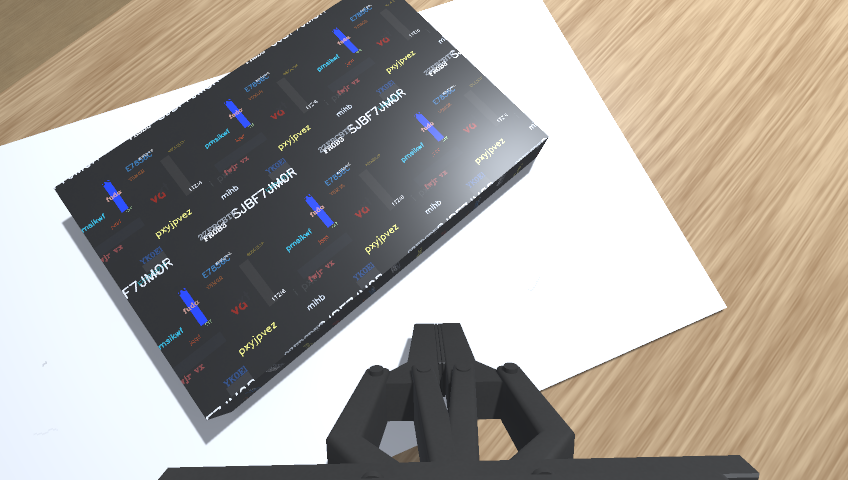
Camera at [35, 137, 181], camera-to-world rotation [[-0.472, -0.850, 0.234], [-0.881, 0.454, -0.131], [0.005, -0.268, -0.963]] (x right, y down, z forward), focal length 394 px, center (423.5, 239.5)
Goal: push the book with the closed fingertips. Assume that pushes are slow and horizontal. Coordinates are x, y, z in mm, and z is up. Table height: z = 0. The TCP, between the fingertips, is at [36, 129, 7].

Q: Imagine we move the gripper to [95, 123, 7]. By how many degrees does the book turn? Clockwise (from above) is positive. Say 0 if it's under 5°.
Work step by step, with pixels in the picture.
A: The push goes from [437, 337] to [388, 217].
In the picture, it goes mostly up.
The center of mass is at [312, 171].
The push's line passes right of the center of mass.
Pushing up, right of the center of mass, turns it counterclockwise.
Answer: -8
